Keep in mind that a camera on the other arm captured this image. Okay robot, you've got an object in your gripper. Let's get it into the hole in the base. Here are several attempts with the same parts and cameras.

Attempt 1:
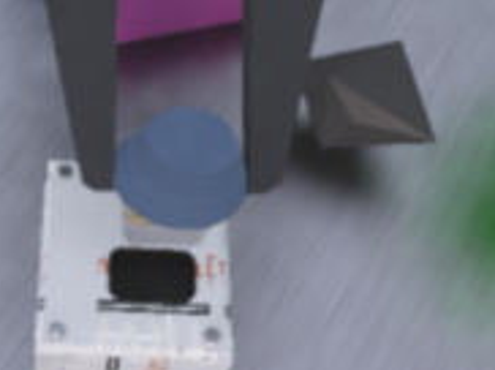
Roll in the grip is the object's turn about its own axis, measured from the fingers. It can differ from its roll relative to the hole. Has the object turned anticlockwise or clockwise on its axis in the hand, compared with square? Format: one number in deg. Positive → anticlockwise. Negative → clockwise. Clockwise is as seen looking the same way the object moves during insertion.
0.0
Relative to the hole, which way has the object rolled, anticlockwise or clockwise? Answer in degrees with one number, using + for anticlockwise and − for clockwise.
+1.7
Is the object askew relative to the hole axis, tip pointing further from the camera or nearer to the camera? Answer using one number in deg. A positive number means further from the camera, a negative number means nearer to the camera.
-1.2
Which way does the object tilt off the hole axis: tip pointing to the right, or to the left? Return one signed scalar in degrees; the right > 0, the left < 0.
-4.9
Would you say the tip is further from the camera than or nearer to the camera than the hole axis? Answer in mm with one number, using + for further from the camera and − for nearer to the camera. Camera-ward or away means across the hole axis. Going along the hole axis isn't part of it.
+2.5
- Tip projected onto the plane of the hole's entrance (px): (152, 265)
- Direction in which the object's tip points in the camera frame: [-0.12, 0.49, 0.87]
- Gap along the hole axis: 23.2 mm

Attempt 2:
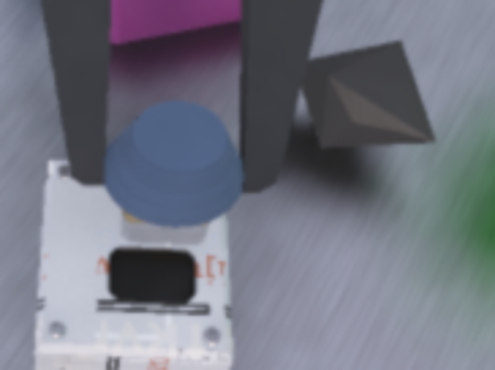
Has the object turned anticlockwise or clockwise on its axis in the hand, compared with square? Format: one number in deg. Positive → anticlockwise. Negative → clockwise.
0.0
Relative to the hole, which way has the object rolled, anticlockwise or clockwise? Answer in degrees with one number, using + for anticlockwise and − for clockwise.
0.0
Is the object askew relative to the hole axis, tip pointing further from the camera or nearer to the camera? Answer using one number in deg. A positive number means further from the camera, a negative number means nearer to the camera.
0.0
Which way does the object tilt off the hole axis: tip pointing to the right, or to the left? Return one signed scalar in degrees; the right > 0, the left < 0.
0.0
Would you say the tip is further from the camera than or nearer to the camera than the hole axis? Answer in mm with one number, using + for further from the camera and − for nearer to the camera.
0.0
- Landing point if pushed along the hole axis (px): (152, 274)
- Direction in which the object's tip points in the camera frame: [-0.03, 0.49, 0.87]
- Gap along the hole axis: 28.8 mm

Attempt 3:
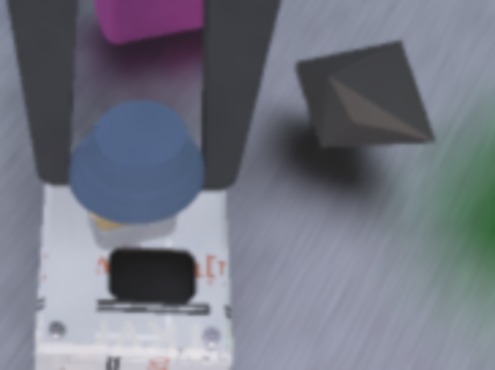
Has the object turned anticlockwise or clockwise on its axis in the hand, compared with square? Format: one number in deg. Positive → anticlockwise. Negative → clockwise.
+16.9
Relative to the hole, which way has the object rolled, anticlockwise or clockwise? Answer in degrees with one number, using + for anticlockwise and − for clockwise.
+16.9
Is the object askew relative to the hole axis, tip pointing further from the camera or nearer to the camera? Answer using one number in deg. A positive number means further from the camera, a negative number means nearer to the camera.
-1.9
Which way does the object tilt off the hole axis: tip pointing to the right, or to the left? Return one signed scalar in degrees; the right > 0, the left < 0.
+0.9
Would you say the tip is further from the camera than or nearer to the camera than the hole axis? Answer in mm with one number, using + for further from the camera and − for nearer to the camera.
+0.6
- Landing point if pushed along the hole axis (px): (124, 267)
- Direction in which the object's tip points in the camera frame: [-0.02, 0.52, 0.85]
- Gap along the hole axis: 24.6 mm

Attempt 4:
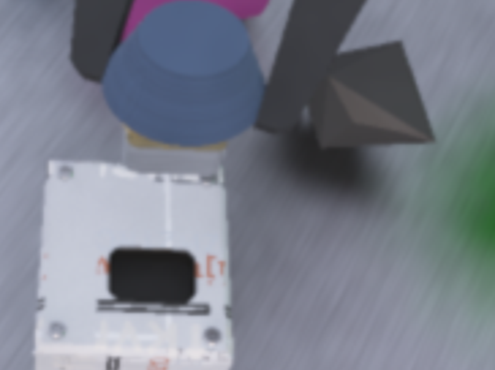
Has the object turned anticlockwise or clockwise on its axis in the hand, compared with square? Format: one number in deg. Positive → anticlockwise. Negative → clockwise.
+17.0
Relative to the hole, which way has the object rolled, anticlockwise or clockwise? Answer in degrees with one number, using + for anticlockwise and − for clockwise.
0.0
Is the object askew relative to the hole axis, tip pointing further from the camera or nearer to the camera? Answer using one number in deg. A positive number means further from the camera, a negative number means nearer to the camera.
0.0
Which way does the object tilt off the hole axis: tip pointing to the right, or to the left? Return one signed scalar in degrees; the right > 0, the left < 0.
0.0
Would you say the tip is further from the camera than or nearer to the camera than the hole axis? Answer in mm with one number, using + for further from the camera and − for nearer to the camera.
+0.2
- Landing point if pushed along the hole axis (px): (148, 272)
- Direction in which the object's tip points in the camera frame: [-0.03, 0.49, 0.87]
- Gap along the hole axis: 58.9 mm

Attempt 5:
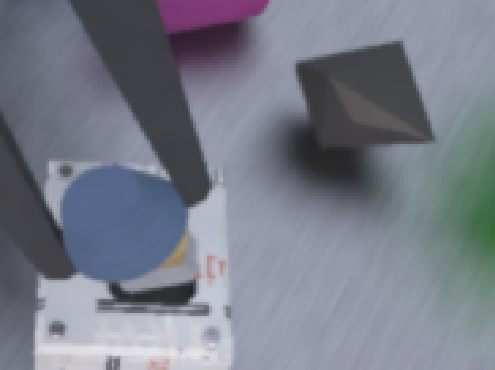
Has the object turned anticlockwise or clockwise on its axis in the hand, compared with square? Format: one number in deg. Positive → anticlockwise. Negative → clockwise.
-20.7
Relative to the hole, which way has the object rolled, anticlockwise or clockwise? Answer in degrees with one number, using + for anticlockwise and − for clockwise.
+1.2
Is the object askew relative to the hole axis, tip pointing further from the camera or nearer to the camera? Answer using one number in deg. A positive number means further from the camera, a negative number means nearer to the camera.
+6.8
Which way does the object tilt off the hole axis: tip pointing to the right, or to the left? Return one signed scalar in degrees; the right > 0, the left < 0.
+26.6
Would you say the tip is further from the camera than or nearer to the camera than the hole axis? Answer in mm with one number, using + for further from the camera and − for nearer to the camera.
-4.0
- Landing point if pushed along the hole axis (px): (155, 288)
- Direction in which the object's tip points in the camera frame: [0.43, 0.44, 0.79]
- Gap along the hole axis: 14.0 mm

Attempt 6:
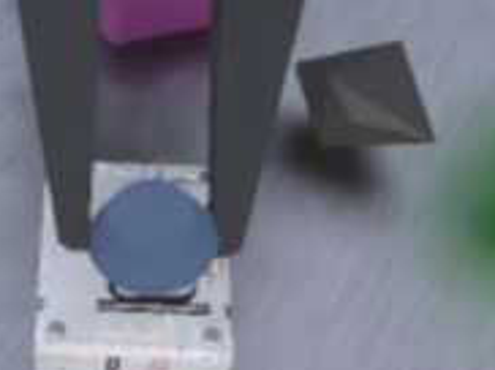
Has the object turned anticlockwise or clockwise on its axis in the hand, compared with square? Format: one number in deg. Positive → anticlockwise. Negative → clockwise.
+0.5
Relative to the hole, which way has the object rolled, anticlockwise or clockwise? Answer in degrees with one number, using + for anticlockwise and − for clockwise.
+1.2
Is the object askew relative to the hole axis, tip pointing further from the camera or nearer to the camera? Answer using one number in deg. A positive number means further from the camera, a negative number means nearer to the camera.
+5.3
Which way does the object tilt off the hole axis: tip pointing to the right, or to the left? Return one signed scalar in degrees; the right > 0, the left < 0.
+5.4
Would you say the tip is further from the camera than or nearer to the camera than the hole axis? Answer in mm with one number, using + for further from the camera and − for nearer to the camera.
-2.7
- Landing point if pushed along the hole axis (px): (152, 283)
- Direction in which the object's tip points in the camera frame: [0.08, 0.43, 0.90]
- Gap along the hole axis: 5.8 mm

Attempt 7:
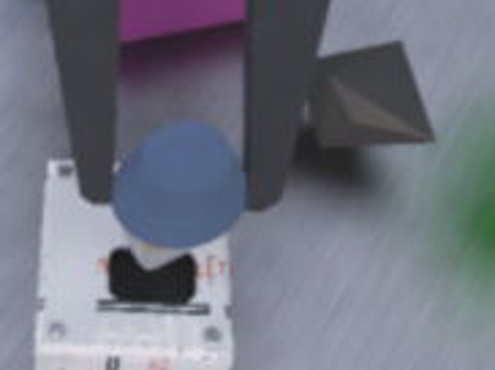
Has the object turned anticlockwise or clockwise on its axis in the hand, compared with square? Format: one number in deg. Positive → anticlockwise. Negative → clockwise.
+30.5
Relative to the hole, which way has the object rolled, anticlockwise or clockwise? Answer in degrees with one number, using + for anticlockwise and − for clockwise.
+30.5
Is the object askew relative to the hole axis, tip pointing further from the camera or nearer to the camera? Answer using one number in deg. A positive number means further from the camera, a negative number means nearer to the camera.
+2.3
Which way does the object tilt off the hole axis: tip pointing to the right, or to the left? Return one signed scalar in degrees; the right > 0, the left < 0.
-0.6
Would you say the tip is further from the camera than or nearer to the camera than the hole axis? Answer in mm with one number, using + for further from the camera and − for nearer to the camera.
-1.5
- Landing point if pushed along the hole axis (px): (158, 280)
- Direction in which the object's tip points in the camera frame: [-0.03, 0.45, 0.89]
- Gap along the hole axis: 25.7 mm

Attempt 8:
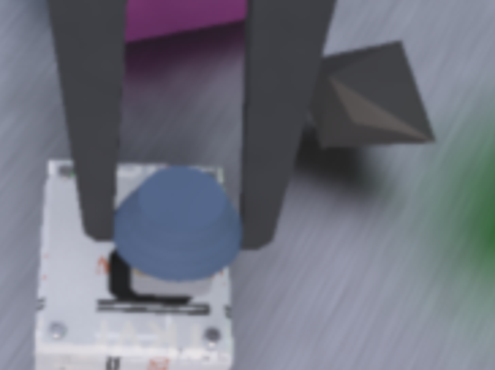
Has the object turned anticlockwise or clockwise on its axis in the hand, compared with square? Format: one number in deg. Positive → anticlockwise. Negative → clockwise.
+1.1
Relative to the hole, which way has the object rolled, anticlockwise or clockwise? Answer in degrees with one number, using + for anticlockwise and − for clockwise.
-1.0
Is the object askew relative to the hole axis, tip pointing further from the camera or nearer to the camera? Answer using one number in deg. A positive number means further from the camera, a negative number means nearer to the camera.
-1.6
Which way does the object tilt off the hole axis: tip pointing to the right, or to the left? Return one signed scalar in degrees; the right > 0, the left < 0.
+2.6
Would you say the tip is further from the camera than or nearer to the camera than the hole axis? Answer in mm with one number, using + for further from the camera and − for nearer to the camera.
-2.7
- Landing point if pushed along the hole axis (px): (167, 286)
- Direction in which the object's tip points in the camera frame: [0.01, 0.52, 0.85]
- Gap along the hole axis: 7.6 mm
